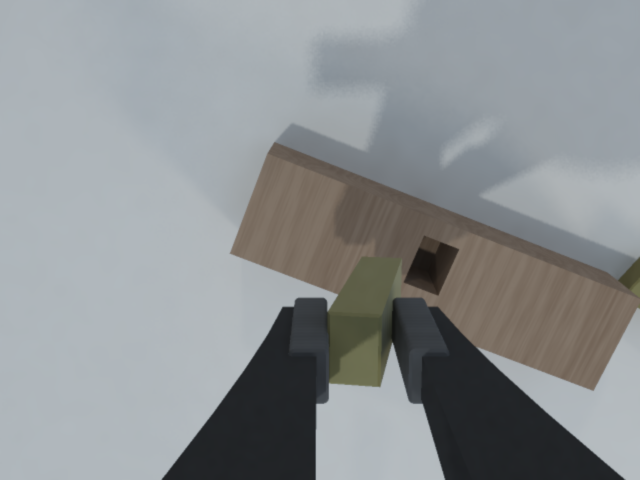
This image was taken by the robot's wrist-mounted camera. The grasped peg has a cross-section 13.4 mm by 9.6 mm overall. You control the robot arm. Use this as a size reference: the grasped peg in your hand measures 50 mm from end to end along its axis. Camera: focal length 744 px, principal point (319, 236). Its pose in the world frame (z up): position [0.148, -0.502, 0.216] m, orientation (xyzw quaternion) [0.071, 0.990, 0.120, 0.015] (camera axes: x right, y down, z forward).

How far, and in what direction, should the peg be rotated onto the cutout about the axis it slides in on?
21 degrees clockwise
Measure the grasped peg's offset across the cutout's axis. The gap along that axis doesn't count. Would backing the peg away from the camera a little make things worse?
No
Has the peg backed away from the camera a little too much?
No
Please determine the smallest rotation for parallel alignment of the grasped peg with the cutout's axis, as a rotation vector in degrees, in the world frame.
[-5, -9, 0]
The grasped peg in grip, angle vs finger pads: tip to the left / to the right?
right
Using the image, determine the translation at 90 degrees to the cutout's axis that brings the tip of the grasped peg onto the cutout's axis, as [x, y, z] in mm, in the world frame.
[-14.2, 2.7, 0.0]
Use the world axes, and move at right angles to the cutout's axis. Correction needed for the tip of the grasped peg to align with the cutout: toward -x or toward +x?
-x
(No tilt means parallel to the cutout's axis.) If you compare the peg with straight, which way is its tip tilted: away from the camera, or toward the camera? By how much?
Away from the camera, 7 degrees
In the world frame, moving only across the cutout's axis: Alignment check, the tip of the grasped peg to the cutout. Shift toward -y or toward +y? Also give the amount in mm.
+y, 3 mm
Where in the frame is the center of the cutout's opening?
(431, 265)
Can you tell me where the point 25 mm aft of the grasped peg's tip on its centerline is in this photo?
(369, 311)
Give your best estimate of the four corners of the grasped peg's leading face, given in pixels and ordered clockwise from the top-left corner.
(364, 258), (399, 259), (398, 309), (363, 307)
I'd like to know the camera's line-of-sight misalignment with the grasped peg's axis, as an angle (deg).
15°
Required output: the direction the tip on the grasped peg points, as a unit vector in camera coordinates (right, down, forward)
[0.18, -0.17, 0.97]
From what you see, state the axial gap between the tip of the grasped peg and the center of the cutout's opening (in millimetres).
18 mm
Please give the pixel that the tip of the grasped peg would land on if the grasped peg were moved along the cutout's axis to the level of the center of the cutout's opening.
(376, 263)
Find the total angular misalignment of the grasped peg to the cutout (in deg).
10°
